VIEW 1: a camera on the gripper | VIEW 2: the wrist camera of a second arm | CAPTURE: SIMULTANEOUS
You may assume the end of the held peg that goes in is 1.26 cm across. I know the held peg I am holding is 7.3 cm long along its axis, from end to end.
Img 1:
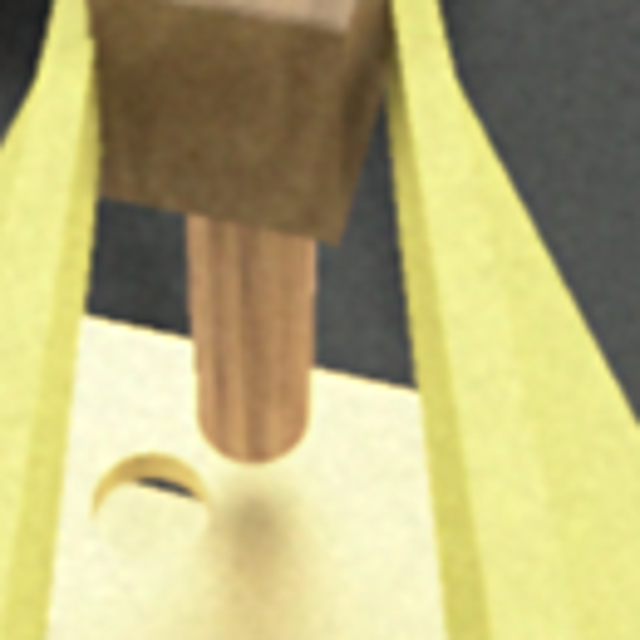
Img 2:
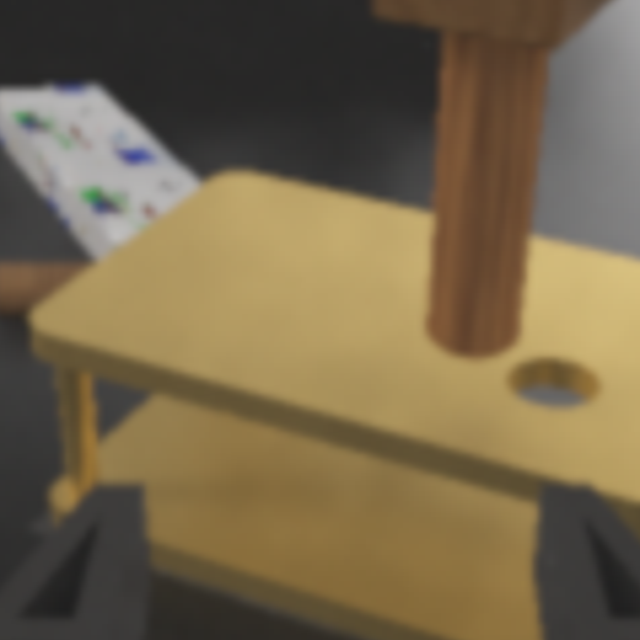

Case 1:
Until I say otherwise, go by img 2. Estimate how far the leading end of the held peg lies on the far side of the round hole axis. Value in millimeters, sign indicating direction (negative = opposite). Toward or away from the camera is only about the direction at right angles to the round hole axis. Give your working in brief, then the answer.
Img 2: tip at (472, 339), round hole at (553, 382)
Img 1: tip at (253, 420), round hole at (149, 504)
Let g be the gap along the axis, d the offset away from img 2's camera, and s the offset to the right in img 2
s ≈ -11.4 mm
In img 2 it looks 4.5 mm out along the axis: 0.85 g + 0.53 d + 0.02 s = 4.5
In img 1 it looks 7.7 mm out along the axis: 0.54 g - 0.84 d + 0.03 s = 7.7
Solving: g = 8.2 mm, d = -4.3 mm
So: -4.3
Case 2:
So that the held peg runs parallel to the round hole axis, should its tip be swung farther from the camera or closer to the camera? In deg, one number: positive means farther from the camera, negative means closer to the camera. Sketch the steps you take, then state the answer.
If it were straight, the held peg would be seen about 59° from end-on
It's seen about 59° from end-on
Its rear end leans 59 - 59 = 0°
So: 0
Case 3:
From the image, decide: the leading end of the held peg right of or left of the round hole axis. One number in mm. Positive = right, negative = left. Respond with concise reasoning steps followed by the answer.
Tip at (472, 339), round hole at (553, 382)
Gap along the axis ≈ 8.2 mm
Pushed straight in, it lands at (468, 391)
Its miss has a component of 84.2 px left
Scale that way ≈ 7.37 px/mm
Offset = 84.2 / 7.37 = 11.4 mm
So: -11.4
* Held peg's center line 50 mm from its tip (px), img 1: (249, 99)
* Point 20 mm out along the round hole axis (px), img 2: (568, 253)
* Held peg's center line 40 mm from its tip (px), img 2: (497, 50)
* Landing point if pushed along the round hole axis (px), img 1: (253, 464)
